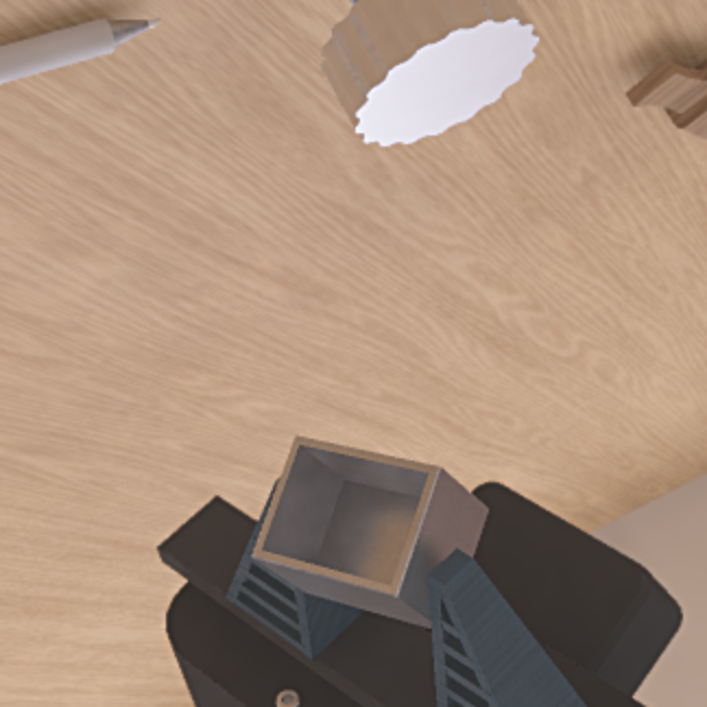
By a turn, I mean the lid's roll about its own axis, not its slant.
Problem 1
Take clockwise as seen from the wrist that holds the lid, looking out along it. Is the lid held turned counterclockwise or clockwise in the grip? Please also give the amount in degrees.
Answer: 16° clockwise
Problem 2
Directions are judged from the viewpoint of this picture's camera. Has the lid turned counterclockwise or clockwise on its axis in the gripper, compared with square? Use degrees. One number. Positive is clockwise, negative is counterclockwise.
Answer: -16
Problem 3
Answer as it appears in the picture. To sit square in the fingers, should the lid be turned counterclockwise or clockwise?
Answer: Clockwise
